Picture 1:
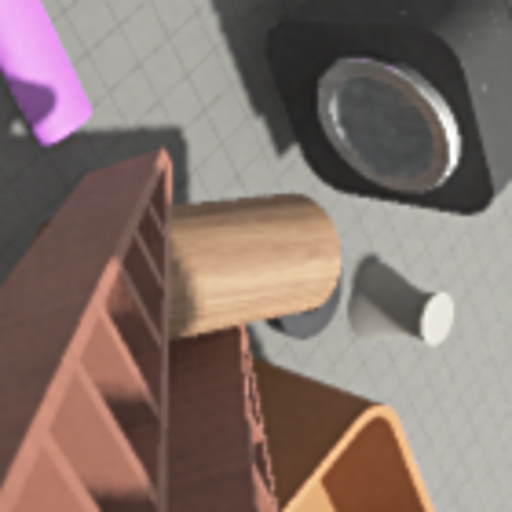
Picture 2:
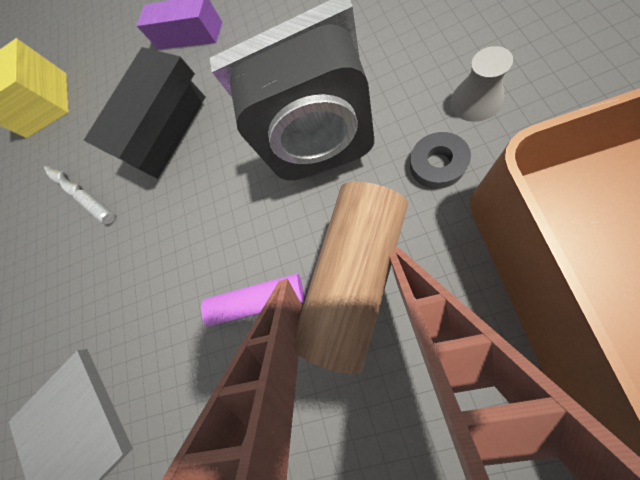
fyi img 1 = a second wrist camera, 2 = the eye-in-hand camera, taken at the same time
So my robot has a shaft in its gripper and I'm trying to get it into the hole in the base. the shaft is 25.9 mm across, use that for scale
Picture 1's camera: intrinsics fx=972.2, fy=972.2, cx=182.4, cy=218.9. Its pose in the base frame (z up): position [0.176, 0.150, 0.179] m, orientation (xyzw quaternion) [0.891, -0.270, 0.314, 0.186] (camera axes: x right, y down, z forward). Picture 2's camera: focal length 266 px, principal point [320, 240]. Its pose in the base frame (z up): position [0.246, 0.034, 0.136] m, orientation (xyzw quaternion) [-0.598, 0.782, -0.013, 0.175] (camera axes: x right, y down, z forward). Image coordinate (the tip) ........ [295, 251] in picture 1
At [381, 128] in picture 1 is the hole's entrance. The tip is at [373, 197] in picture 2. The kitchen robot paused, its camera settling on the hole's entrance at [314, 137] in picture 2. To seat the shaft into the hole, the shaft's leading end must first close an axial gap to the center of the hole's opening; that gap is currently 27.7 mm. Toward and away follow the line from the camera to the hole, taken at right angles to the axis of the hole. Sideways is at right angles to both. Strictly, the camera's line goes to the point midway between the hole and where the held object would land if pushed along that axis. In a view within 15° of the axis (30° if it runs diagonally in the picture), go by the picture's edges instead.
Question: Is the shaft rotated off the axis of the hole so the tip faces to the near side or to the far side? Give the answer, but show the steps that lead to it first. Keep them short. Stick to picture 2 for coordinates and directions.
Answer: If it were straight, the shaft would be seen about 68° from end-on
It's seen about 71° from end-on
Its back end leans 71 - 68 = 3° to the far side, so its tip points to the near side
So: near side
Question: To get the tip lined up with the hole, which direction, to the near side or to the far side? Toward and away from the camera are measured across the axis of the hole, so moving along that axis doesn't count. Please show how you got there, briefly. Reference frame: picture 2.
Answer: Picture 2: tip at [373, 197], hole at [314, 137]
Picture 1: tip at [295, 251], hole at [381, 128]
Let g be the gap along the axis, d the offset away from picture 2's camera, and s the offset to the right in picture 2
s ≈ 15.2 mm
In picture 2 it looks 26.1 mm out along the axis: 0.79 g + 0.61 d - 0.05 s = 26.1
In picture 1 it looks 6.1 mm across the axis (down is positive): -0.66 d + 0.75 s = 6.1
Solving: g = 27.8 mm, d = 8.0 mm
So: near side
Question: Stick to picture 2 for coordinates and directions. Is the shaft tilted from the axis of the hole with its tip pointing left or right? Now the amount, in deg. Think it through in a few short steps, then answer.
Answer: Tip at [373, 197]
50 mm back along its center line: [334, 327]
If it were straight, that would be at [416, 333]
The difference has a component of 77.8 px left
At about 2.96 px/mm, that's 77.8 / 2.96 = 26.3 mm
Its back end leans asin(26.3 / 50) = 32° that way, so its tip points right
So: 32 deg right
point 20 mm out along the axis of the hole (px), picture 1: [327, 181]
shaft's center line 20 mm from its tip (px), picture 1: [228, 262]
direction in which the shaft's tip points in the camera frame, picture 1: [0.77, -0.09, 0.63]
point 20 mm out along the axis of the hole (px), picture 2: [326, 182]
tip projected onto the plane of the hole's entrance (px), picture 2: [354, 137]
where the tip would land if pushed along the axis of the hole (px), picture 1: [367, 178]
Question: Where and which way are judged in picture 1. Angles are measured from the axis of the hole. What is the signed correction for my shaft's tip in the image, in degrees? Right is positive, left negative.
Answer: -25°
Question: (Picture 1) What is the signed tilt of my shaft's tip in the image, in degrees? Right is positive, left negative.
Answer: 25°
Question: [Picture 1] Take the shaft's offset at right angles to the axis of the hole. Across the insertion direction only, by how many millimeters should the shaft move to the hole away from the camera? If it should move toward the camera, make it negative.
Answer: -16.3 mm
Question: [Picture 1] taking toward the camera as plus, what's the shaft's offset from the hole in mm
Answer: -16.3 mm
